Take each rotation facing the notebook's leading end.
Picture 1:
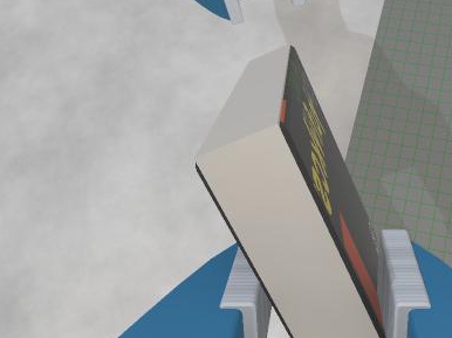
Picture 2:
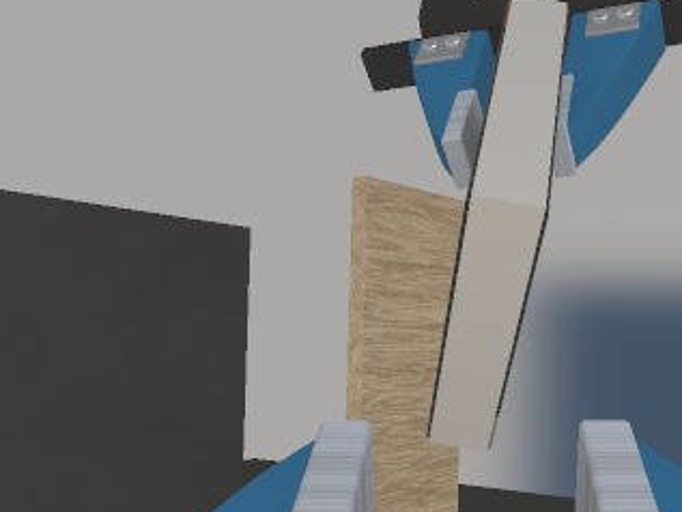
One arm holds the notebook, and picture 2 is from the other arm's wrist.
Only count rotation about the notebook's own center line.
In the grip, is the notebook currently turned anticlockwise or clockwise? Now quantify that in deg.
23° clockwise

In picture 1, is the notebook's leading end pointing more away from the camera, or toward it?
Away

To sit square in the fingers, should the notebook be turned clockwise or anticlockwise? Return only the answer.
Anticlockwise

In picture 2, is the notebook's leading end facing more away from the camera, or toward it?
Toward
